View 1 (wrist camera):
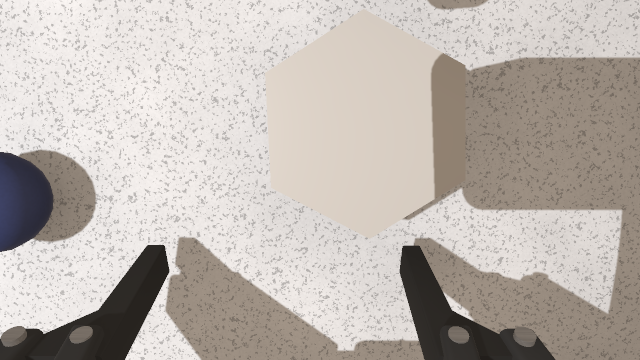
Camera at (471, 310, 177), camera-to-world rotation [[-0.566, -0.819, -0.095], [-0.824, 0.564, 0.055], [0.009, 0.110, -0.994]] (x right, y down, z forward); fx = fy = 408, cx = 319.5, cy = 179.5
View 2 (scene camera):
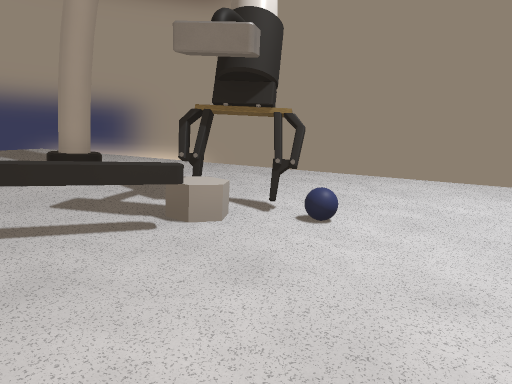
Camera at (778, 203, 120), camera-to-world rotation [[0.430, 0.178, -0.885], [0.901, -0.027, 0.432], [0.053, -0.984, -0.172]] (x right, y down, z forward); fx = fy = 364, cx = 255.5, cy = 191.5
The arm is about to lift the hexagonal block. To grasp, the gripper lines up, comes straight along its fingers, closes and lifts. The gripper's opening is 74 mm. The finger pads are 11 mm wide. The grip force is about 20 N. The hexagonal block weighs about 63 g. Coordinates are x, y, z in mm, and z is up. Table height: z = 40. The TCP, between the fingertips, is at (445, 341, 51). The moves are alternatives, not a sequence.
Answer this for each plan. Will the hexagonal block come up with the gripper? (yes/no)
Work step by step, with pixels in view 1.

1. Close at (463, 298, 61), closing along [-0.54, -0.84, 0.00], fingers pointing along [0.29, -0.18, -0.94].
Open fingertips: (236, 139) and (499, 130)
Their height above the table: 21 mm
Way in: clear.
The fingers overlap it by 13 mm from their tips.
Width at the pads: 50 mm
Once gripped, the pads press on it head-on.
Weight: about 63 g
Center of mass: (360, 128)
The pads can hold that.
Answer: yes

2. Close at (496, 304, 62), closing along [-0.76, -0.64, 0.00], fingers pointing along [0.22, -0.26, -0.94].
Open fingertips: (150, 7) and (413, 82)
Their height above the table: 22 mm
Way in: a finger hits the hexagonal block at (413, 113).
Answer: no

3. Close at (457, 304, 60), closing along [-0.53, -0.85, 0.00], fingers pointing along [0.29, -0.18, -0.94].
Open fingertips: (232, 170) and (490, 158)
Their height above the table: 20 mm
Way in: clear.
The fingers overlap it by 14 mm from their tips.
Width at the pads: 50 mm
Once gripped, the pads press on it head-on.
Weight: about 63 g
Center of mass: (360, 128)
The pads can hold that.
Answer: yes

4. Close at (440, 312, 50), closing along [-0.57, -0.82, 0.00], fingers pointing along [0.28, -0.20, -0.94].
Open fingertips: (248, 219) and (483, 220)
Their height above the table: 10 mm
Way in: clear.
The fingers overlap it by 14 mm from their tips.
They only catch its edge, so the first finger pushes it aside.
Answer: no

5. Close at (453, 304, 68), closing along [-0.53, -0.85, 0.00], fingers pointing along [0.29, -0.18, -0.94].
Open fingertips: (234, 184) and (509, 171)
Their height above the table: 28 mm
Way in: clear.
The fingers overlap it by 6 mm from their tips.
Width at the pads: 50 mm
Once gripped, the pads press on it head-on.
Weight: about 63 g
Center of mass: (360, 128)
The pads can hold that.
Answer: yes
